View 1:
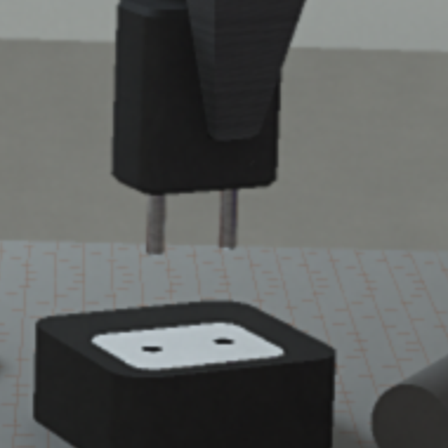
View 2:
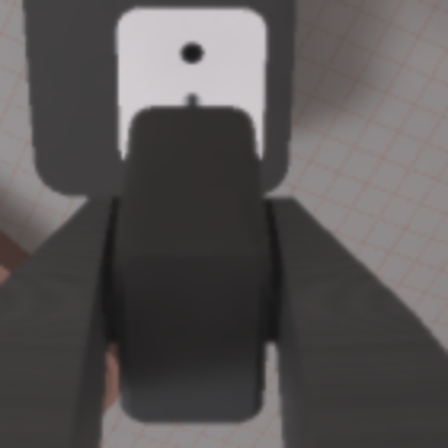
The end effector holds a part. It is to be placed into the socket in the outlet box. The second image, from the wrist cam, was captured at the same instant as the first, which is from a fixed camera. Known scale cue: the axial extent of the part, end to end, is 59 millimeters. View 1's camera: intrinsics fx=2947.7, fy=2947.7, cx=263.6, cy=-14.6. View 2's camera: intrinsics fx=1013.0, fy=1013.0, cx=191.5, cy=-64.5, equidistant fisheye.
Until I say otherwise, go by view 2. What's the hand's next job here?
It's lined up and straight, so slide it straight in.
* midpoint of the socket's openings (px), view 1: (188, 345)
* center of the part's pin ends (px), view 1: (191, 251)
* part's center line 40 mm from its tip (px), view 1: (197, 83)
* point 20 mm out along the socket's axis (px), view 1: (191, 262)
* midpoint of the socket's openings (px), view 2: (192, 93)
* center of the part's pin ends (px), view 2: (192, 145)
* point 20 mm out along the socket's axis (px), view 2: (192, 138)
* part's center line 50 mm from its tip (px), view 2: (191, 306)
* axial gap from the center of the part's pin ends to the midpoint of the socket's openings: 23 mm
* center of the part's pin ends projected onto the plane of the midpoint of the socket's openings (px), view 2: (192, 93)
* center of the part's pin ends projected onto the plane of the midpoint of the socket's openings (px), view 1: (188, 345)

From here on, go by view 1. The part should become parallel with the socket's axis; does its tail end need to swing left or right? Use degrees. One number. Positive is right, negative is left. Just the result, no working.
0
